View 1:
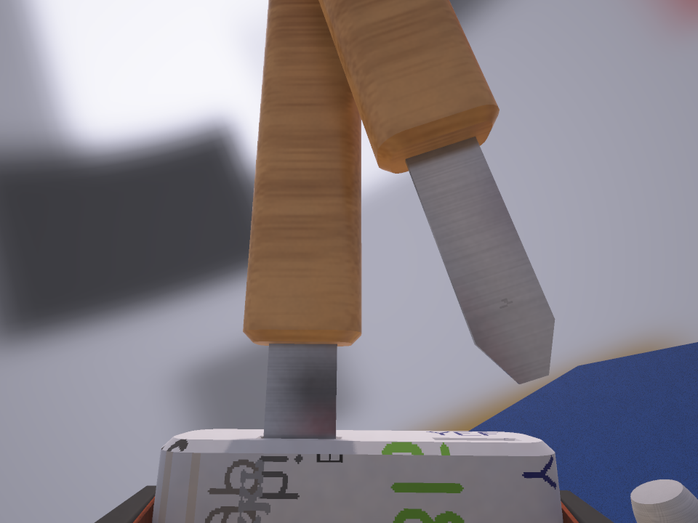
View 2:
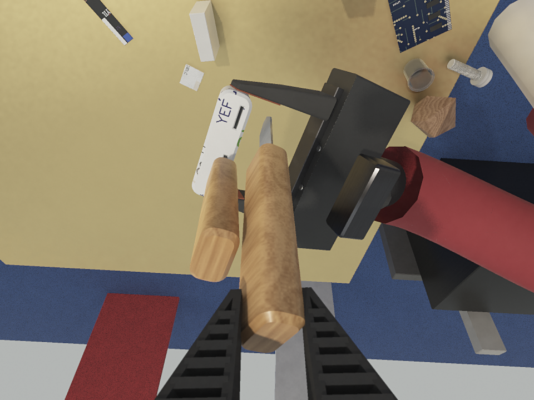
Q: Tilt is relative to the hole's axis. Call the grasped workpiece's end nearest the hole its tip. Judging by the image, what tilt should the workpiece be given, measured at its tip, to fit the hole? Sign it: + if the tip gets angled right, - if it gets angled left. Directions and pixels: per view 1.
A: -16.1°
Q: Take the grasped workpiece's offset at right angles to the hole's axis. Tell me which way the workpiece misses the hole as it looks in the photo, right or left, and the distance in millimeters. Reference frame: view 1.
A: Right, 10 millimeters
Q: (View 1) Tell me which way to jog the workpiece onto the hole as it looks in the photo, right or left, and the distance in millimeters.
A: Left, 10 millimeters
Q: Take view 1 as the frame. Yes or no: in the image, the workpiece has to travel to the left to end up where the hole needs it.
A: Yes
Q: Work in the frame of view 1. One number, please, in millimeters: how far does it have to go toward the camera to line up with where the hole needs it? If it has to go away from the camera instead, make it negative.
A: -12 mm
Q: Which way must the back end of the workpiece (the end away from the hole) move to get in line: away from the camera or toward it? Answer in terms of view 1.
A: Away from the camera
